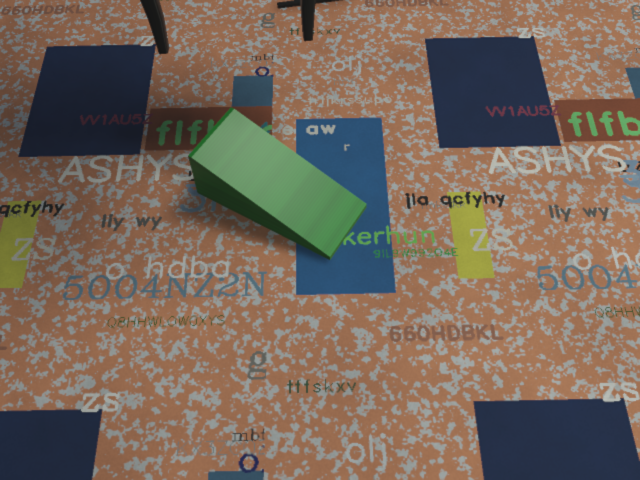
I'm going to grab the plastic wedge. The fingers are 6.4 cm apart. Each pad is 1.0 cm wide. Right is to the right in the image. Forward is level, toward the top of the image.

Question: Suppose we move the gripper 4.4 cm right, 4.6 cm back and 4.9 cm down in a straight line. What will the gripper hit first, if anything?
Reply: The plastic wedge
